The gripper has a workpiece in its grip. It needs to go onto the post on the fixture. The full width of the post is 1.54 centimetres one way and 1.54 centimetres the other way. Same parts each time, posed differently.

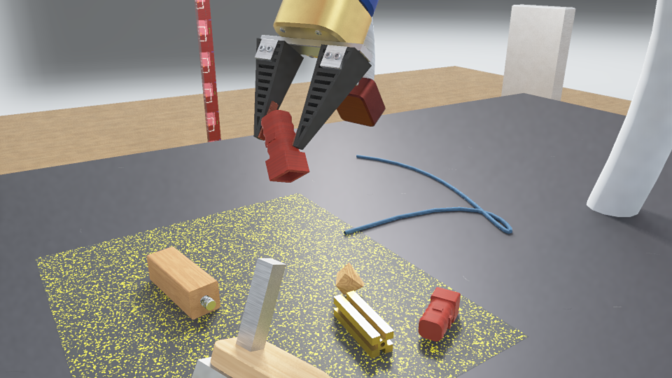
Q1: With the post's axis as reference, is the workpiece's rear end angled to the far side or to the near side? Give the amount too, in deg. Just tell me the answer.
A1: Far side, 22°

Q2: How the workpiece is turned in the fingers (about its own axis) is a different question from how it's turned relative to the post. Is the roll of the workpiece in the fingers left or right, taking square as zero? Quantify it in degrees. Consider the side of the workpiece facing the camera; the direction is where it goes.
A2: Left, 9°

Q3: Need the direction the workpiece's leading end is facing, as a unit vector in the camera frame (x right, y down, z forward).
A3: [0.24, 0.93, -0.28]

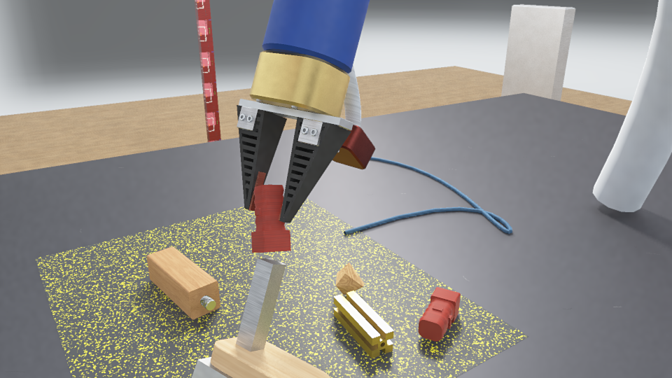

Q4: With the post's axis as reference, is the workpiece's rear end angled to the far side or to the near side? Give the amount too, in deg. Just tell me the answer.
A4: Far side, 9°

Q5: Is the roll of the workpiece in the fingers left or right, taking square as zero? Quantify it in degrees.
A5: Left, 22°

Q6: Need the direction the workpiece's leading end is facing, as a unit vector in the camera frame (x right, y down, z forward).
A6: [0.05, 0.99, -0.10]

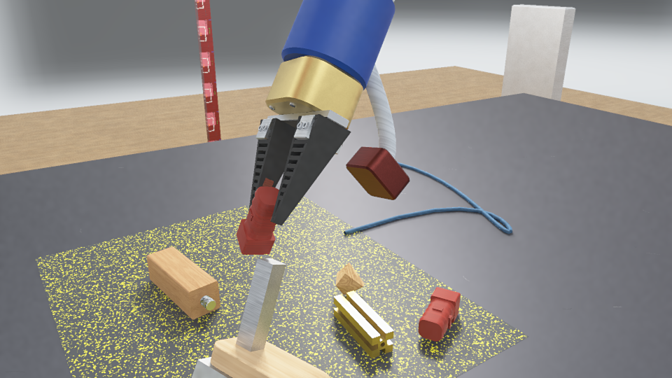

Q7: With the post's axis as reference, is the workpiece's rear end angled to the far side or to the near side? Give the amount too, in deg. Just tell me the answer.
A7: Near side, 33°

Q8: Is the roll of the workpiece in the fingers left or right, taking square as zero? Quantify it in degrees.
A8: Left, 5°

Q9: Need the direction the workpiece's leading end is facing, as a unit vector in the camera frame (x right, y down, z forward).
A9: [-0.35, 0.75, 0.56]

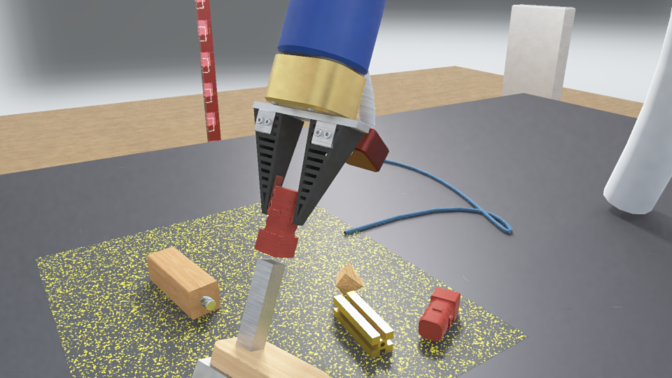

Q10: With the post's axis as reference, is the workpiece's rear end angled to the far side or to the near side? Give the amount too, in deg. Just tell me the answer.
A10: 0°

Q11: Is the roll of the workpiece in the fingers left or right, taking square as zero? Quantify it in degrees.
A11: 0°

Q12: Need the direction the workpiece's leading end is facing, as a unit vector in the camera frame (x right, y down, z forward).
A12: [-0.25, 0.97, 0.03]

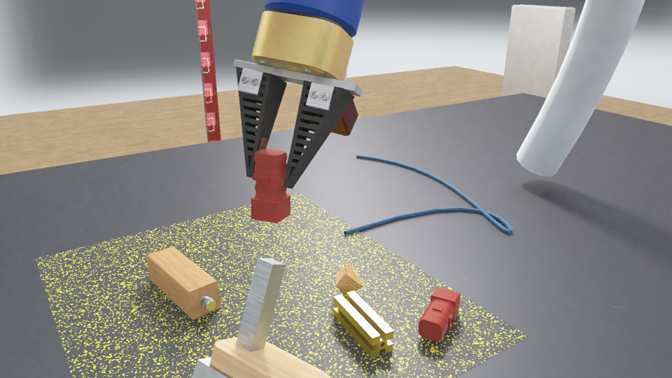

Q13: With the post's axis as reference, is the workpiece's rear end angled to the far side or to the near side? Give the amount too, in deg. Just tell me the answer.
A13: Near side, 14°

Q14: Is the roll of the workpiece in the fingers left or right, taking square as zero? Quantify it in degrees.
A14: Right, 1°

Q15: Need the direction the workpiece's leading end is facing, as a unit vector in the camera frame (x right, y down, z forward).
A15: [-0.03, 0.96, 0.28]

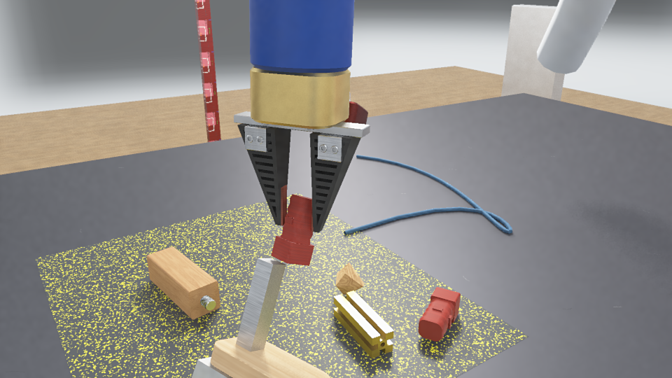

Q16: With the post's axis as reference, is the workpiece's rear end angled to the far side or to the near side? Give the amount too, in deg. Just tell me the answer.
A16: Far side, 1°

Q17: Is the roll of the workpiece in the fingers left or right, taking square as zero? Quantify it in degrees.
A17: Left, 30°

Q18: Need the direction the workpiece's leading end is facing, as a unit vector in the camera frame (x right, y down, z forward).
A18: [-0.25, 0.97, 0.01]

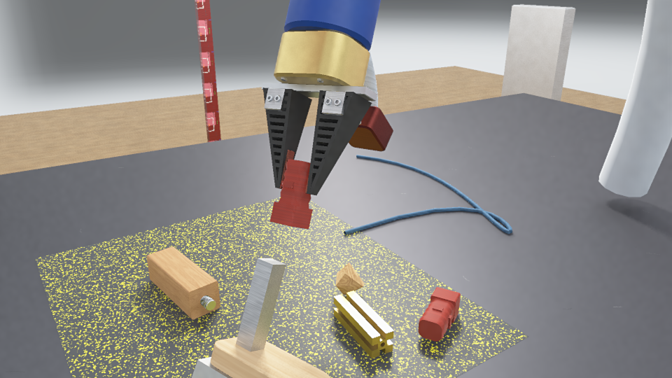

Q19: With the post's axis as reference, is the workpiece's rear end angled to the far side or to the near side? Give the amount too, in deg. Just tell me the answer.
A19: Far side, 5°

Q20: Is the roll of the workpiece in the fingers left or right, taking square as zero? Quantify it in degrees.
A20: Left, 3°

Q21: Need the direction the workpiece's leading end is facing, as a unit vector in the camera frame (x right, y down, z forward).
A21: [-0.20, 0.98, -0.05]

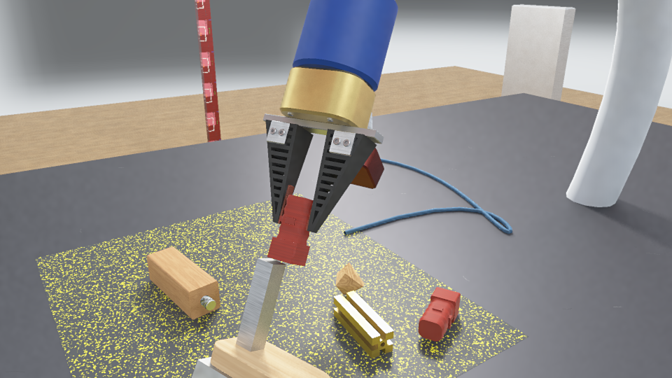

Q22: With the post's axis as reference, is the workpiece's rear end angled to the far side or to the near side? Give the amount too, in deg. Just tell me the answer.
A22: Far side, 8°

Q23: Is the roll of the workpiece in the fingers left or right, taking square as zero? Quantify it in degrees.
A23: 0°

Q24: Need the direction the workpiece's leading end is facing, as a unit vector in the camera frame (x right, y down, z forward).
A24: [-0.25, 0.96, -0.11]
